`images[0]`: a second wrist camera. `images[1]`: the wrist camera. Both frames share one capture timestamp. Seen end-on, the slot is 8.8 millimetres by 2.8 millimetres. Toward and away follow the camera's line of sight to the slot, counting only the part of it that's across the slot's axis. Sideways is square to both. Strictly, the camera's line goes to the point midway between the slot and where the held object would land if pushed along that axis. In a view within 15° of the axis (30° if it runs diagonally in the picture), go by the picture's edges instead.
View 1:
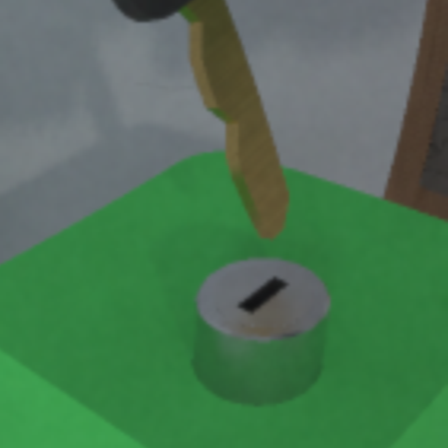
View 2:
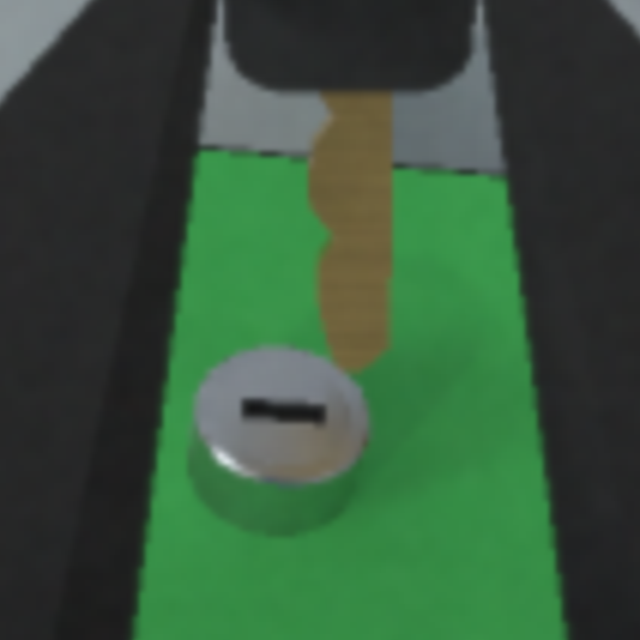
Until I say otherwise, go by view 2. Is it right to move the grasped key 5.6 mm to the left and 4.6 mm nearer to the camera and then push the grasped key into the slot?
Not yet. Swing the grasped key's back end 11° to the right and 13° nearer to the camera, pivoting on its tip. Twist it 3° anticlockwise, as seen from its back end. Then make that move, and slide it straight in.
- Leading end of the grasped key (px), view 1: (272, 233)
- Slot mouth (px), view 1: (263, 295)
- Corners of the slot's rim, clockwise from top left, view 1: (235, 306), (274, 276), (289, 283), (251, 314)
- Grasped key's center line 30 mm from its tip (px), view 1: (202, 17)
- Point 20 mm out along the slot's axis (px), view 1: (267, 146)
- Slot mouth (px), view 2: (284, 411)
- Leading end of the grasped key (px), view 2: (349, 363)
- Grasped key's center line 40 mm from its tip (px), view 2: (349, 21)
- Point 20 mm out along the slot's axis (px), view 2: (310, 287)
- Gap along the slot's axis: 4.7 mm
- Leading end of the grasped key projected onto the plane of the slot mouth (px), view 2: (343, 391)
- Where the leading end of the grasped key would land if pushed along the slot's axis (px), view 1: (270, 265)
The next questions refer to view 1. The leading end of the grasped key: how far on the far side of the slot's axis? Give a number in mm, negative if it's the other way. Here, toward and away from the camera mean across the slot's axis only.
+7.2
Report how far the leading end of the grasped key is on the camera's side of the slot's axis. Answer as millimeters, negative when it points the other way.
-7.2
